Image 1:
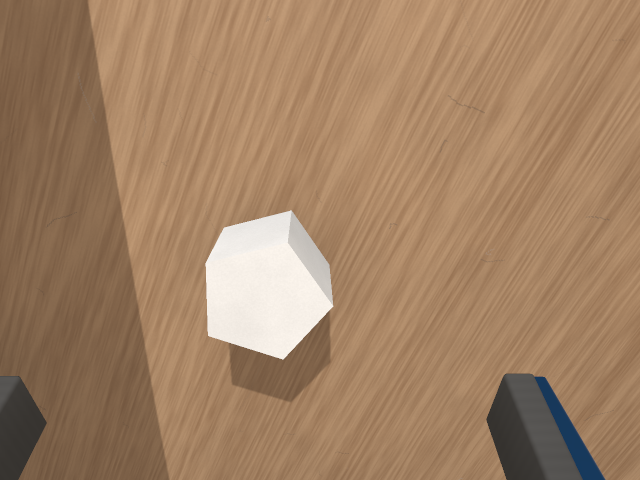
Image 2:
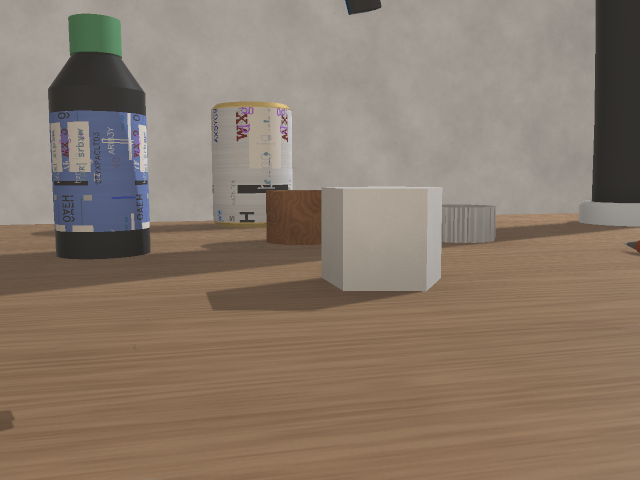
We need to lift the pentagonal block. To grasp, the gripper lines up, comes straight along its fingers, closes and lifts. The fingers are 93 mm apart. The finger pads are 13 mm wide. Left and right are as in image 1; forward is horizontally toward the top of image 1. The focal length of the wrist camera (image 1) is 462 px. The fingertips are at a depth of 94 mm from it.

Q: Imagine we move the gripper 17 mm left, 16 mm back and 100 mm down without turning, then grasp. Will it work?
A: Yes

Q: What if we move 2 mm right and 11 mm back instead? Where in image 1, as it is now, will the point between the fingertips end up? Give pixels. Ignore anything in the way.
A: (280, 441)

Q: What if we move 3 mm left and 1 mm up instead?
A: (252, 402)

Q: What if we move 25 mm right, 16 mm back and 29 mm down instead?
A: (369, 373)

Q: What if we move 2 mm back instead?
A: (267, 407)
